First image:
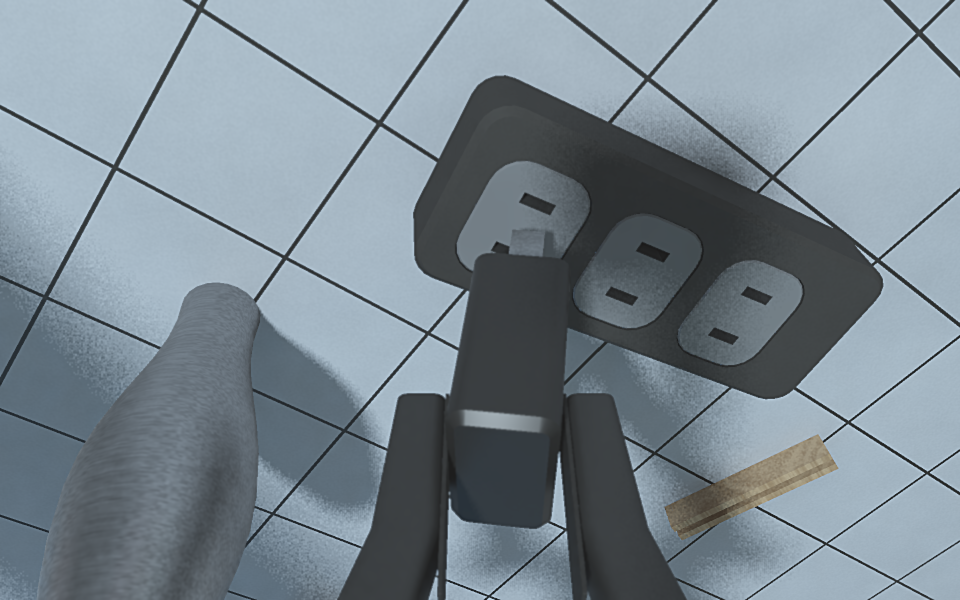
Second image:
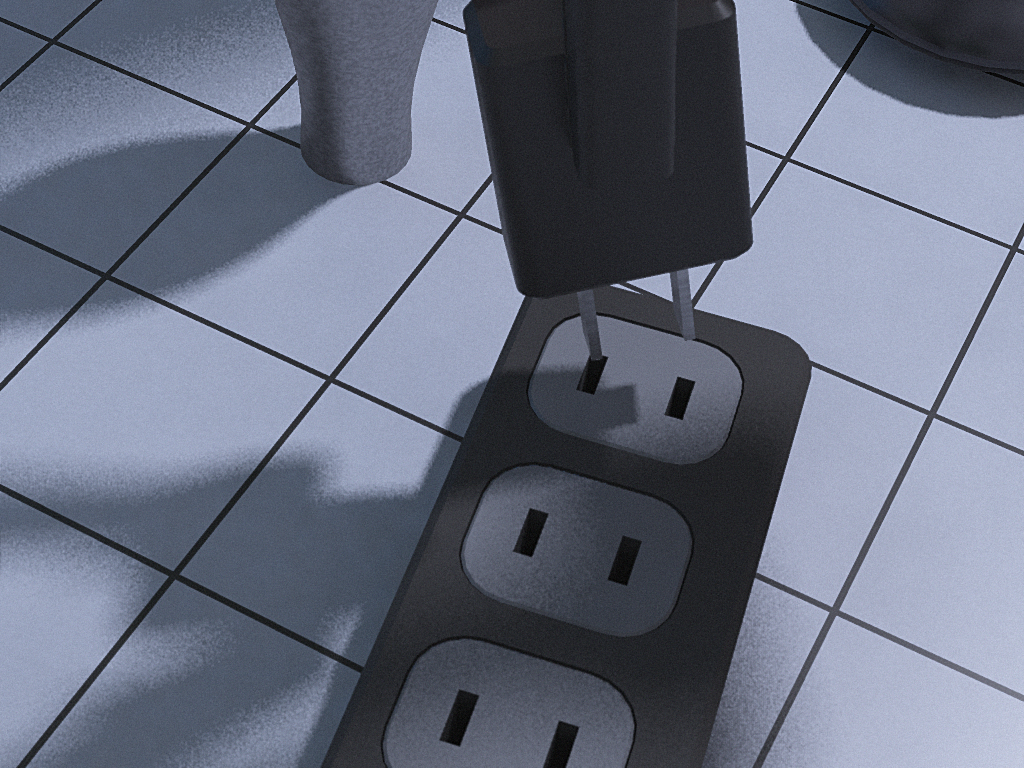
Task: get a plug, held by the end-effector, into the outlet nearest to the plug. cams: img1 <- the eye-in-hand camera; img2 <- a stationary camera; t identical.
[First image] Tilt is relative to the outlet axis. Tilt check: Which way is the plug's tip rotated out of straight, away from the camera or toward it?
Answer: The tip is rotated 7.4° toward the camera.

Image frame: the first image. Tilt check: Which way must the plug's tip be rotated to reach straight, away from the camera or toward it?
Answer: The tip must be rotated 7.4° away from the camera.

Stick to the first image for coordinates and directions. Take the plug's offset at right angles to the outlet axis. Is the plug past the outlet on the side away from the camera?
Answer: Yes

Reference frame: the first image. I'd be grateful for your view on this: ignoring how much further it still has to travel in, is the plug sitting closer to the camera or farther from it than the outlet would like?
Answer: farther

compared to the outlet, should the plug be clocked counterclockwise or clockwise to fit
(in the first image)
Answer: clockwise

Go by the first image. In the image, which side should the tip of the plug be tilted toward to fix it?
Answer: Left

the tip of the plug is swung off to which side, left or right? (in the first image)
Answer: right
